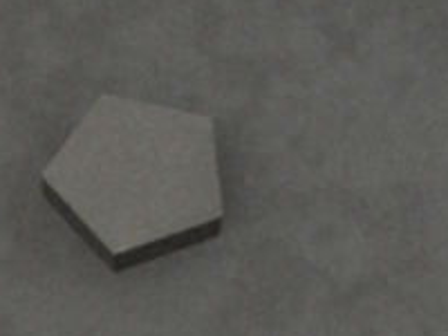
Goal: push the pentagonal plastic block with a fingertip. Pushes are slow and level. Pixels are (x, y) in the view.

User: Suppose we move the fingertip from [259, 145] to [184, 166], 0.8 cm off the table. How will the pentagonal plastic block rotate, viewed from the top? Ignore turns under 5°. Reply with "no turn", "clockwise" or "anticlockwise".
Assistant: no turn
